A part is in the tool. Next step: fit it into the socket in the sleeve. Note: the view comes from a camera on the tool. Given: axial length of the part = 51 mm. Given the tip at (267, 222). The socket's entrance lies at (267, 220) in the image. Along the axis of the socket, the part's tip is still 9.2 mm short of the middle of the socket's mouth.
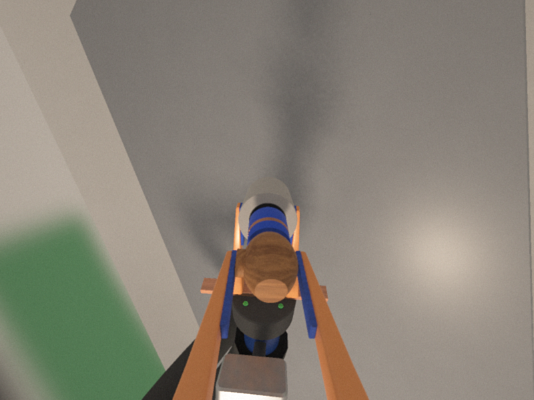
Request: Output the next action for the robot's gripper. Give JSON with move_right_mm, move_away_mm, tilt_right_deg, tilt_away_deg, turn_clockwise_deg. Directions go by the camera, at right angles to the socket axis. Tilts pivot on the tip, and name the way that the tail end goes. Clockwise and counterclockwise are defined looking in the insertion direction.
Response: {"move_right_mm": -0.1, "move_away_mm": 2.2, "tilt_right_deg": -2, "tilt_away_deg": -11, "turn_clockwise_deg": 0}
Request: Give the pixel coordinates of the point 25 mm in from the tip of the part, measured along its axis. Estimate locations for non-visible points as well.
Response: (269, 249)
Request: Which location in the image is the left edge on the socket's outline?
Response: (249, 220)
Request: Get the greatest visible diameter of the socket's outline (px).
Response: 36
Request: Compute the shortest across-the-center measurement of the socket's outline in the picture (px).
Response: 33
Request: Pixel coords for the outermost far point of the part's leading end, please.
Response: (267, 237)
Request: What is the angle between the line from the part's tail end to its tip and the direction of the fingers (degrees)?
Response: 0
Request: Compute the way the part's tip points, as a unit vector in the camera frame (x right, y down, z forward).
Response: [-0.01, -0.47, 0.88]
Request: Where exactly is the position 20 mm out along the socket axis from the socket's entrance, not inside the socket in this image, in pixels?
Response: (267, 233)
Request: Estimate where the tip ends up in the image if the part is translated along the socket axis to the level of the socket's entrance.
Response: (267, 217)
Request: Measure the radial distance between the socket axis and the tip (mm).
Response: 2.2
